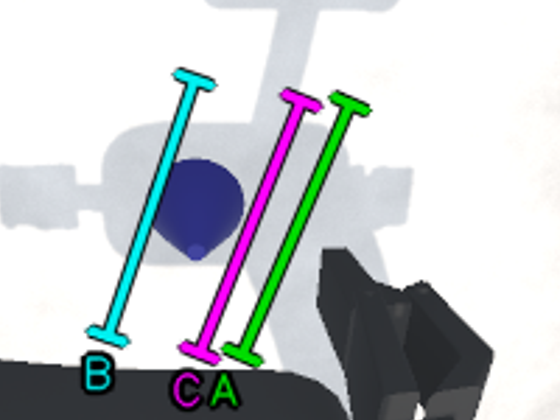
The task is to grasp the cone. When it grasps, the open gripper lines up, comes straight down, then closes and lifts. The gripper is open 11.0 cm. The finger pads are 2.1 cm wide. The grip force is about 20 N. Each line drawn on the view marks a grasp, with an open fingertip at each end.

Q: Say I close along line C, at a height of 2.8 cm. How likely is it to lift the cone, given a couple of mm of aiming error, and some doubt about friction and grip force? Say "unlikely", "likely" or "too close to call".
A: unlikely
